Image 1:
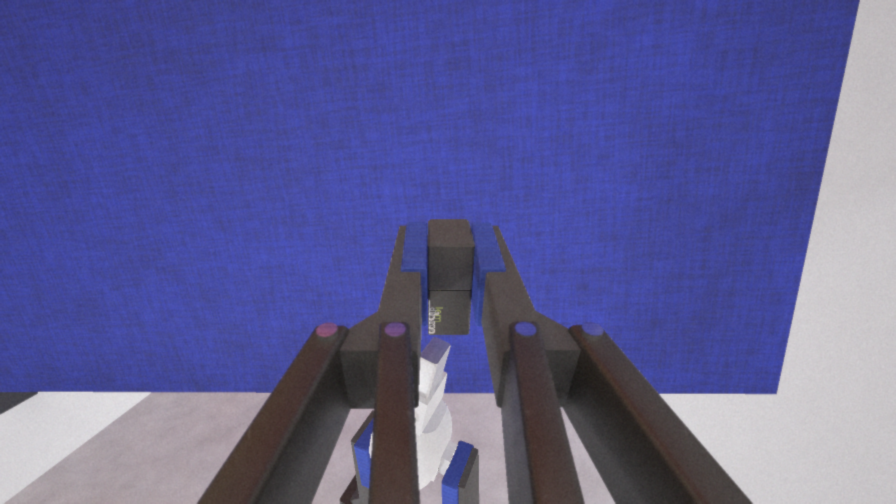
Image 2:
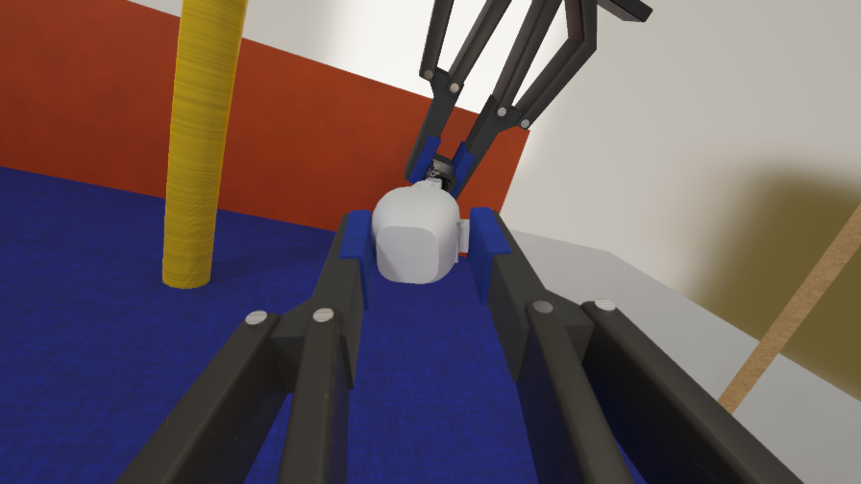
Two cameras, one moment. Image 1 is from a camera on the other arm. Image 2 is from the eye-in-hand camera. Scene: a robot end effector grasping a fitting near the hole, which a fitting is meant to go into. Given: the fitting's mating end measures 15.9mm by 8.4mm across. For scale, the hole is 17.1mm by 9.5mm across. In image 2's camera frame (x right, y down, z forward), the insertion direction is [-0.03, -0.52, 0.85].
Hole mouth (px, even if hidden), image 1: (447,316)
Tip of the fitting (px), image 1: (435,350)
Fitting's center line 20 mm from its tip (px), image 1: (425,385)
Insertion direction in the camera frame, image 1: [0.01, -0.88, -0.47]
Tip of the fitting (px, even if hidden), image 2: (433,192)
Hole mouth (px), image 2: (437,191)
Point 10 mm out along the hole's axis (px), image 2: (438,198)
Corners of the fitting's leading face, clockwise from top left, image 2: (426,178), (441,178), (440,206), (425,205)
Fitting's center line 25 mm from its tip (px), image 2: (427,207)
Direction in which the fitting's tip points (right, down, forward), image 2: [0.15, -0.44, 0.89]
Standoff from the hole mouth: 14.0 mm
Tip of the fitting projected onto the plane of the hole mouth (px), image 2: (432,183)
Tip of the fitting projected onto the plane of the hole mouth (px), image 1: (435,322)
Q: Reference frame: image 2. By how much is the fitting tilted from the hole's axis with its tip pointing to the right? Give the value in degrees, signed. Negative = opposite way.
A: 9
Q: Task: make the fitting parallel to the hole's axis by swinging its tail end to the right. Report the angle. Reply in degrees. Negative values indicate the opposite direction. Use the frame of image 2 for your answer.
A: 9
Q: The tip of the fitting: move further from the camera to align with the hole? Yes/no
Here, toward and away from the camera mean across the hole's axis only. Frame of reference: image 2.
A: Yes
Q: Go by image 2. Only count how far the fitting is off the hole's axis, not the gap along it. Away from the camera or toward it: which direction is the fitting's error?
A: Toward the camera.
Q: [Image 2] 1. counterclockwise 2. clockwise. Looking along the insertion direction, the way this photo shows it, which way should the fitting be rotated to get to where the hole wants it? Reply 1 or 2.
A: 2
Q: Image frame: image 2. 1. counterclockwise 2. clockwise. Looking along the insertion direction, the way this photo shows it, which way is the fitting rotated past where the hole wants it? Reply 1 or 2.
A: 1
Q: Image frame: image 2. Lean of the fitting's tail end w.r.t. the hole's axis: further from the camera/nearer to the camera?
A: Nearer
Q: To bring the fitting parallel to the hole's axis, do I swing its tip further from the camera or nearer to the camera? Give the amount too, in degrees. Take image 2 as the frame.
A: 7° nearer
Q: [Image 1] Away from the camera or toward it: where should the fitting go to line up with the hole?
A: Away from it
